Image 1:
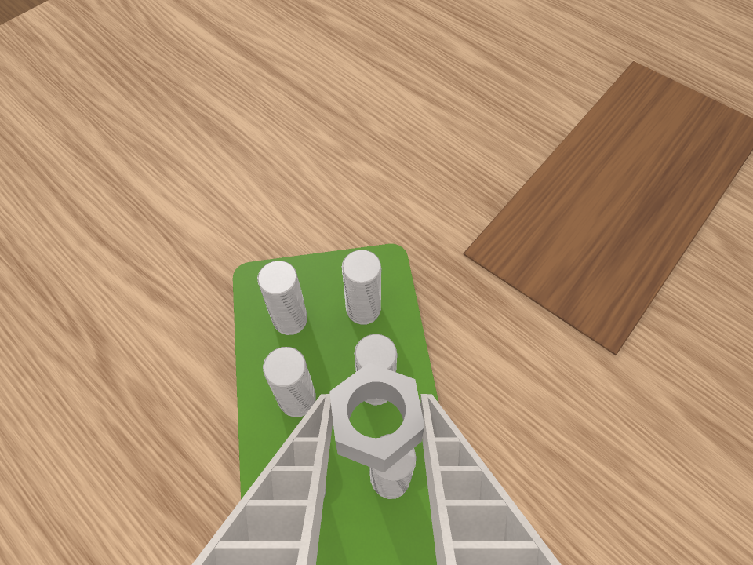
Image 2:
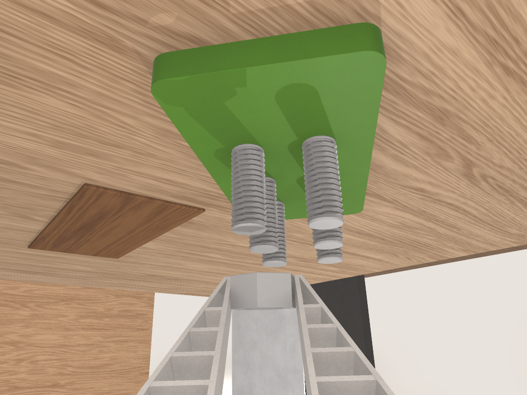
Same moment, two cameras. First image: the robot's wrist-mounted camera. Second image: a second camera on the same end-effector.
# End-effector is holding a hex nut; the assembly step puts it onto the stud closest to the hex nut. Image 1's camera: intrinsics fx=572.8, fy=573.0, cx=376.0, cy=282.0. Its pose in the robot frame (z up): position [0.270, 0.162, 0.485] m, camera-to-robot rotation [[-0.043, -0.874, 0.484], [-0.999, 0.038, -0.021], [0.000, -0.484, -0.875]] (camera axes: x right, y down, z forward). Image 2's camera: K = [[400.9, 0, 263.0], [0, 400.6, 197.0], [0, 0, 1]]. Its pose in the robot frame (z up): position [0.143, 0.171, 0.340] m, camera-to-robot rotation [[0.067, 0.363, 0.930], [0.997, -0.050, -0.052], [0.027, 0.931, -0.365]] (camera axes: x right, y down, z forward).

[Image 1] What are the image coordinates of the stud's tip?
(392, 456)
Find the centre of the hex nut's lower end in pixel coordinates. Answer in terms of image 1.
(376, 424)
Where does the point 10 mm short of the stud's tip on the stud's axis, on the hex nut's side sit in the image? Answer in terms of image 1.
(393, 449)
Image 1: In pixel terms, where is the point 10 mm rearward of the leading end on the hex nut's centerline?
(376, 413)
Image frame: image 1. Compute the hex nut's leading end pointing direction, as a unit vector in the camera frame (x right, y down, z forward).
[0.00, 0.54, 0.84]
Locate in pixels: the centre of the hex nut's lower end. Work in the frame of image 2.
(263, 276)
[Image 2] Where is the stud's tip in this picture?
(249, 230)
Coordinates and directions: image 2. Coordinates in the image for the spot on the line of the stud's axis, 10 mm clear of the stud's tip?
(249, 253)
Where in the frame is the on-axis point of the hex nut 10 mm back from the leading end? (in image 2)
(263, 299)
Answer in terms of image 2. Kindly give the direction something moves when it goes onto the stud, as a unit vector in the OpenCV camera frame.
[-0.03, -0.93, 0.36]
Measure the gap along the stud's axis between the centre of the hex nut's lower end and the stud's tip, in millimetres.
19
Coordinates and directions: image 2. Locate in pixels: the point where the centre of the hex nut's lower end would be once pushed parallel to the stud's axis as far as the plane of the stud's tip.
(262, 233)
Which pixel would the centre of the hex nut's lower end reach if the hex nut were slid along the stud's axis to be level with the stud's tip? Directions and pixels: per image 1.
(376, 439)
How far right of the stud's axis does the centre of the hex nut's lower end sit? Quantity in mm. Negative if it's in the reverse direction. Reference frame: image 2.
+6
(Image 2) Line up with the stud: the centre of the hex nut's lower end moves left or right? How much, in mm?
6 mm left
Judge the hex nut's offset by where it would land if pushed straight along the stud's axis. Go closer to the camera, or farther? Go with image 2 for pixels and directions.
Closer.
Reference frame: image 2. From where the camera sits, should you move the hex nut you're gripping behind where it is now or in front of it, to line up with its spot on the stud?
In front
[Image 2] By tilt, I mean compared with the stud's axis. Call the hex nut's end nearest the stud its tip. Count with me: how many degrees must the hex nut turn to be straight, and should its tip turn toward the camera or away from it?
4 degrees, away from the camera.
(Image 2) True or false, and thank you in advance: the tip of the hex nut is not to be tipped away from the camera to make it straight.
False
